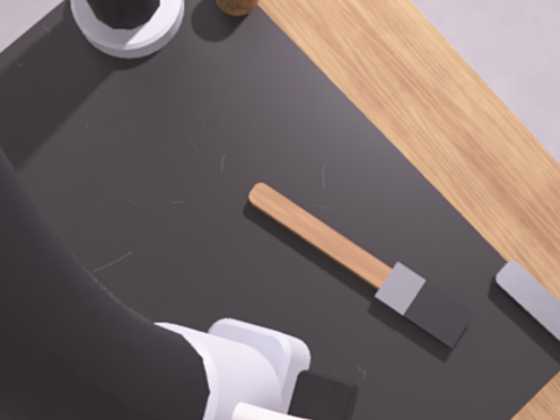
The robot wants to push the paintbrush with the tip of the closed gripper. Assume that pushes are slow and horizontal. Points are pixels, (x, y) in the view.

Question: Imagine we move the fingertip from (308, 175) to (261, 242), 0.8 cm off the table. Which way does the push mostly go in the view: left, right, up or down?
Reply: down

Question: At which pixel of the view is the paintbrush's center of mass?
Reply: (370, 269)

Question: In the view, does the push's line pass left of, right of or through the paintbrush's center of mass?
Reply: Left of it

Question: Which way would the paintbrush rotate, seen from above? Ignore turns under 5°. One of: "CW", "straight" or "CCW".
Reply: CCW
